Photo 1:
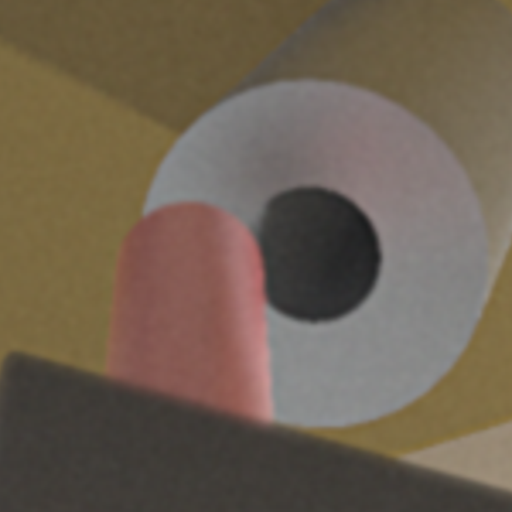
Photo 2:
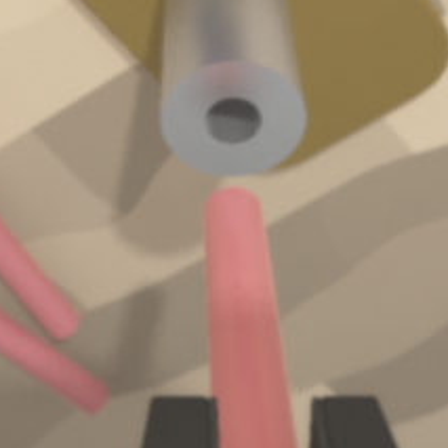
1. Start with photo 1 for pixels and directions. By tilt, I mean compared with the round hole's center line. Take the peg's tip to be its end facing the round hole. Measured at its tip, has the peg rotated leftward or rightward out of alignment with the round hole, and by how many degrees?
Leftward, 11°
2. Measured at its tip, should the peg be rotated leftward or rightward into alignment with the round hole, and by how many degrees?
Rightward, 11°
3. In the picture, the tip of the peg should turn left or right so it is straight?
right
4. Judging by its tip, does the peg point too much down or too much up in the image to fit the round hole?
up
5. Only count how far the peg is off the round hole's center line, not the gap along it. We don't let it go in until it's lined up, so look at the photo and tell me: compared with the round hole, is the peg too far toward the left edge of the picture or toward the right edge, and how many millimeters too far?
Toward the left edge, 4 mm
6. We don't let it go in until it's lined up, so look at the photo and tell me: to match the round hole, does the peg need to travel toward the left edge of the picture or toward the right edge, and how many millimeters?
Toward the right edge, 4 mm
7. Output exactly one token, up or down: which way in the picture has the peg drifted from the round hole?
up
